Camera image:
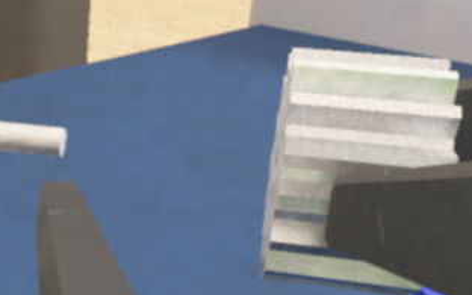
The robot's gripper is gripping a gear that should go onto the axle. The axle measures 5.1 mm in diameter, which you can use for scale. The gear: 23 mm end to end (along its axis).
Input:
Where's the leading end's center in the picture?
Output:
(275, 164)

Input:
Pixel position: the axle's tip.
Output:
(62, 142)

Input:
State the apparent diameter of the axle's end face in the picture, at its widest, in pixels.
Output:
29

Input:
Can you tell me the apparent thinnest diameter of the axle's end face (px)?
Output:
5

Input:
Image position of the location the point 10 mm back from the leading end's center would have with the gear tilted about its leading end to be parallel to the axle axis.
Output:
(338, 171)

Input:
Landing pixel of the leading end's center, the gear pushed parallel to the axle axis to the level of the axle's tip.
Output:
(62, 142)
